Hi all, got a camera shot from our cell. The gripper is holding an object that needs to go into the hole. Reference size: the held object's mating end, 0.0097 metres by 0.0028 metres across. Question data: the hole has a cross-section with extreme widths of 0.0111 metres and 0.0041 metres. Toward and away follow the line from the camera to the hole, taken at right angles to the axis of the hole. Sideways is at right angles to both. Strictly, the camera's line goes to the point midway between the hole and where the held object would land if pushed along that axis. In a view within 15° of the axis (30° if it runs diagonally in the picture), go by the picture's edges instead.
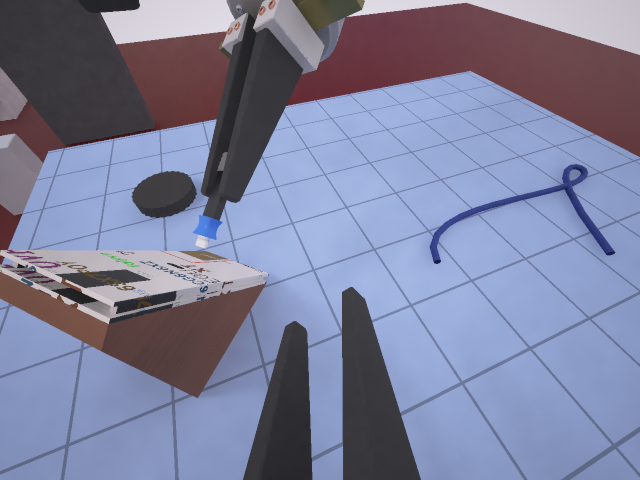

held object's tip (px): x=200, y=246
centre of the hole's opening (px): x=175, y=265
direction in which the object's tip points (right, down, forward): [-0.29, 0.95, -0.11]
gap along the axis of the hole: 0.0163 m
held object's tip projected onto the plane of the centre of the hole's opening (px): x=192, y=275
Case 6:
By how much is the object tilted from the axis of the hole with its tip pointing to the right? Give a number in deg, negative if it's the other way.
-4
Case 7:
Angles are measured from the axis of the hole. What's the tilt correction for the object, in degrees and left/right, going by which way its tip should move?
4° right
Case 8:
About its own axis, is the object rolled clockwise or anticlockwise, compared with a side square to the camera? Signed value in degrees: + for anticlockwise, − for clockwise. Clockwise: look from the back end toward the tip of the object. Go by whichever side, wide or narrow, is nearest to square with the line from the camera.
28
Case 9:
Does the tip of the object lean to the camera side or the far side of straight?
It leans to the camera side, by 7°.
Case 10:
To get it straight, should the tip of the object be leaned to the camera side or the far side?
Lean it 7° to the far side.
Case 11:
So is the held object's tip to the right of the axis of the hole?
yes
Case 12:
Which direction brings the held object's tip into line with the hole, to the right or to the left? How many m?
0.0097 m left
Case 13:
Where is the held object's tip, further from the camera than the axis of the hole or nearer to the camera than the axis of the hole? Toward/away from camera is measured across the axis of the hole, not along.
nearer
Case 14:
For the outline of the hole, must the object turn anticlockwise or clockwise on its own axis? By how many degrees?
26° anticlockwise
